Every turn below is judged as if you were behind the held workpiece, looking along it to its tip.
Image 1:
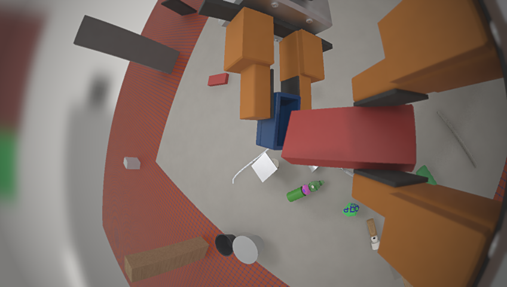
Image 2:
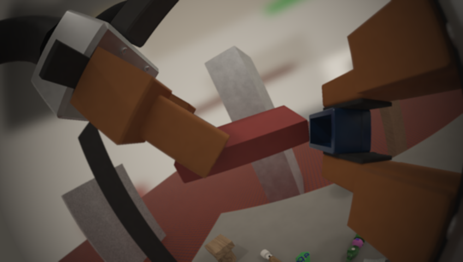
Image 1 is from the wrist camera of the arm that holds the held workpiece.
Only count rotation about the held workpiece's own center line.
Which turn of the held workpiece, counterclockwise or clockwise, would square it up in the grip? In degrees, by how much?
Counterclockwise, 24 degrees
